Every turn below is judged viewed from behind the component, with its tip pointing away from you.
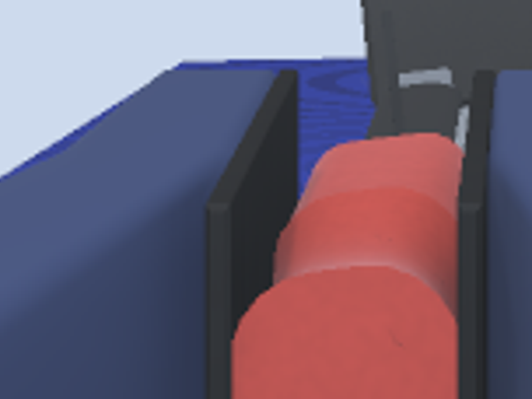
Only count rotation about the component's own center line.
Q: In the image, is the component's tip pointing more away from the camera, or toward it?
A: Away
